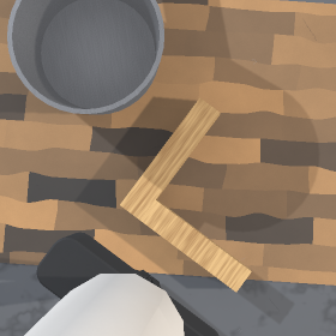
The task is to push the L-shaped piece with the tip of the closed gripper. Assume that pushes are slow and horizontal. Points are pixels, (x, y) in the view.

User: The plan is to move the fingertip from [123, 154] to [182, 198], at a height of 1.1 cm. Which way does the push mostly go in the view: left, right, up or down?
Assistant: right

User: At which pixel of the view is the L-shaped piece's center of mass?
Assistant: [182, 199]

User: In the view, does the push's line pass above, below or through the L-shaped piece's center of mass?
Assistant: Through it

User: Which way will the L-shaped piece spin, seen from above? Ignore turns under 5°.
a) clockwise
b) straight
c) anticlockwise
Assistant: b
